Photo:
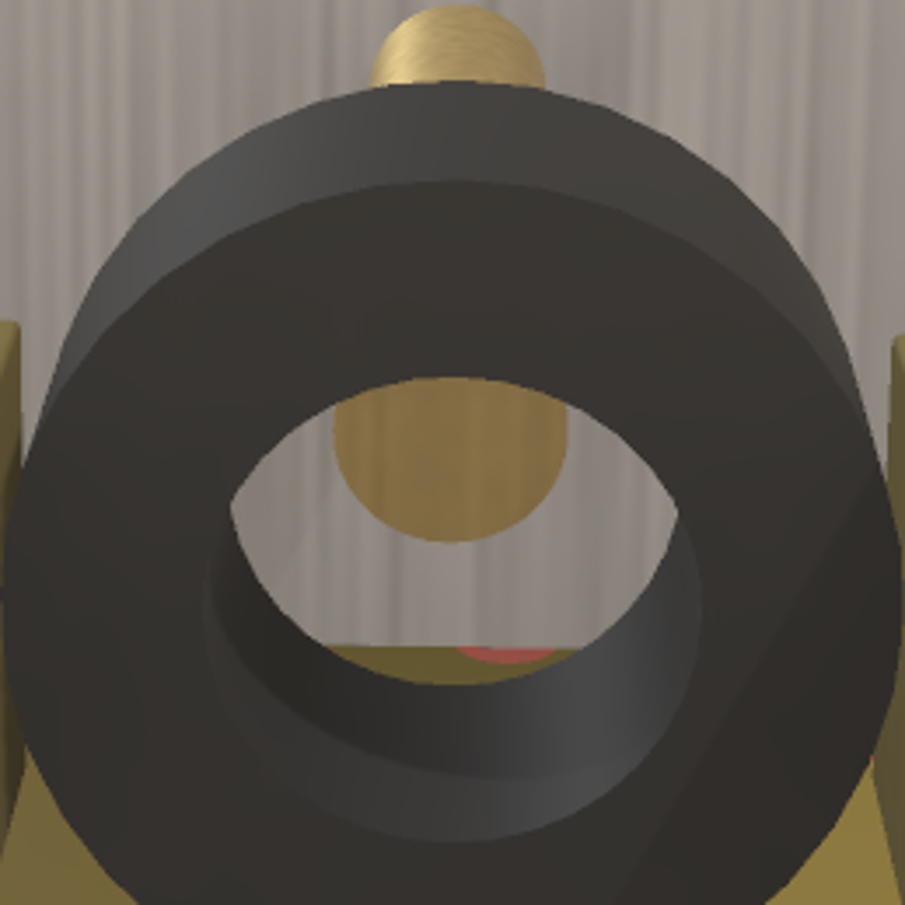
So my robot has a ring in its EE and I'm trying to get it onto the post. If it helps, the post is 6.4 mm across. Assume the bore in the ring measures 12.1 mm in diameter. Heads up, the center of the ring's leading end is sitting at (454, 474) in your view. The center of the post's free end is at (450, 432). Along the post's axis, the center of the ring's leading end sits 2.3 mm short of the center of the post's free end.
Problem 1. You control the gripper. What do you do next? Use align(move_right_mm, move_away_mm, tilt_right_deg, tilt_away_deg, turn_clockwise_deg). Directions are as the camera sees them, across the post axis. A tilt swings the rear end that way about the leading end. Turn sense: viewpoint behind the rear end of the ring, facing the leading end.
align(-0.1, -0.3, 0, 0, 0)
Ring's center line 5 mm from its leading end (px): (453, 545)
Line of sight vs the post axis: 20°
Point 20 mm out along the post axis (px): (444, 747)
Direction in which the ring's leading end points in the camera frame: [-0.01, -0.24, 0.97]
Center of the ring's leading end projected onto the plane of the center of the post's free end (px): (455, 444)
